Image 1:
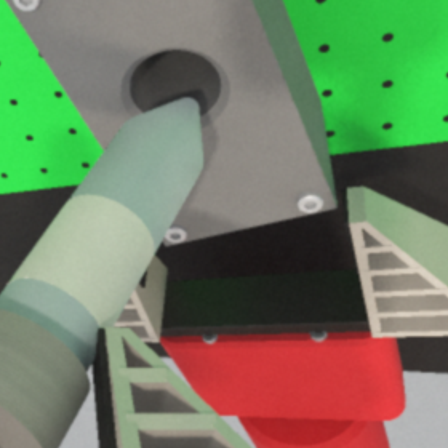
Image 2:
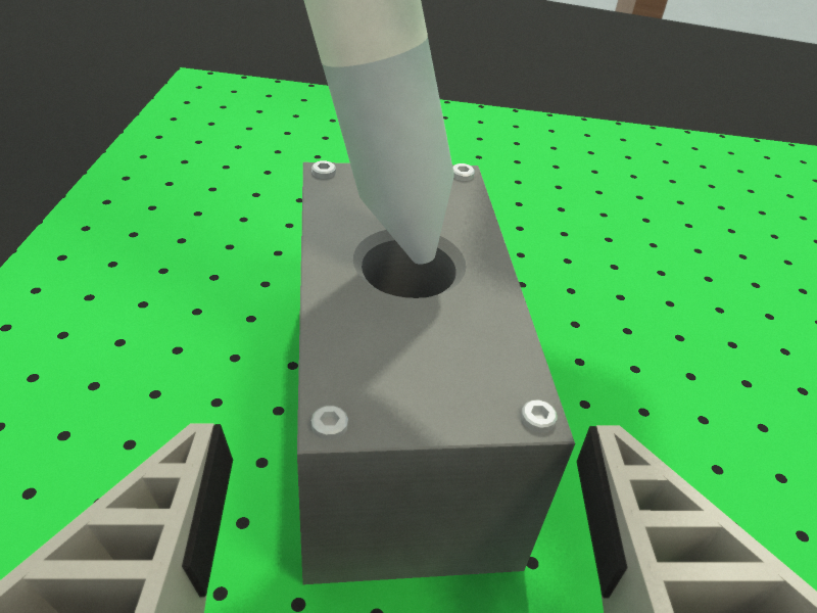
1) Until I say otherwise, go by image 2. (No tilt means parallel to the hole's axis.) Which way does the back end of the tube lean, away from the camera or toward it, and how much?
Away from the camera, 7 degrees.
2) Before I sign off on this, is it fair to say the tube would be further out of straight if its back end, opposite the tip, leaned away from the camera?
Yes
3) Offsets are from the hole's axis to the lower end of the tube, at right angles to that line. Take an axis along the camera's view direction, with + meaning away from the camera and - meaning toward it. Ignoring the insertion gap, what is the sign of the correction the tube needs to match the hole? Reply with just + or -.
+
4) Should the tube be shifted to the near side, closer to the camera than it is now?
No
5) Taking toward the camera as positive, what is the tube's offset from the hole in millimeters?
2.3 mm
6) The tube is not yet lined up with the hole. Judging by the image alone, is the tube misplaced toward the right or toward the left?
Toward the right
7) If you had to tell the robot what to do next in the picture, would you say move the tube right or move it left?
I'd say move it left.
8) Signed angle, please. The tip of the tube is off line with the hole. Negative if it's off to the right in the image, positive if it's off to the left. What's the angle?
-18°
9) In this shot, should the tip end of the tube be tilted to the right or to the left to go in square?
It should be tilted to the left.
